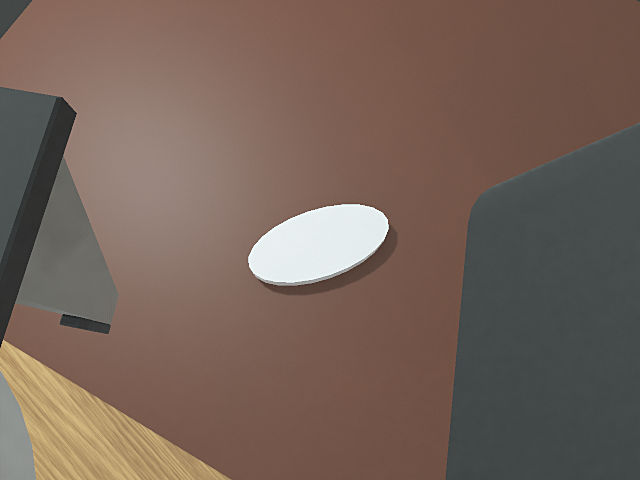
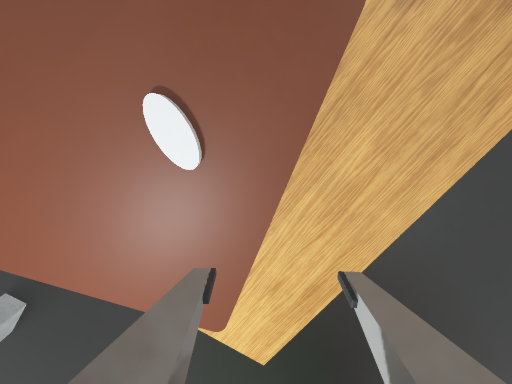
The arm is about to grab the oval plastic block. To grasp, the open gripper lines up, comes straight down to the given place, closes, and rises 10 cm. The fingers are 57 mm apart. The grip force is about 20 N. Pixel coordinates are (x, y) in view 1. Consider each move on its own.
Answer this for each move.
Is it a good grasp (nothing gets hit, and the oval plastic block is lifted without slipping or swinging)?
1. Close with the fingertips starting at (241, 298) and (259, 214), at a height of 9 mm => No
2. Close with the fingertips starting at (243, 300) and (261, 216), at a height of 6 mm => No
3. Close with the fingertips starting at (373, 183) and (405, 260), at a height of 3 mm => No
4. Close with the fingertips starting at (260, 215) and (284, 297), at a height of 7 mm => Yes
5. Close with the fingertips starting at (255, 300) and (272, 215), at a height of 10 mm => No
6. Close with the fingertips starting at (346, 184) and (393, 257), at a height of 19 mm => No
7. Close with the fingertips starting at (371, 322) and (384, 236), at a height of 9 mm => No
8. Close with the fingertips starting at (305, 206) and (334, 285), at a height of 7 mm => Yes
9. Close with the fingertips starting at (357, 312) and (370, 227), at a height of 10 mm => No
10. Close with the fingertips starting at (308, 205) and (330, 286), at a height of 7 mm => Yes
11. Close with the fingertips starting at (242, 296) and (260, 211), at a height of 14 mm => No
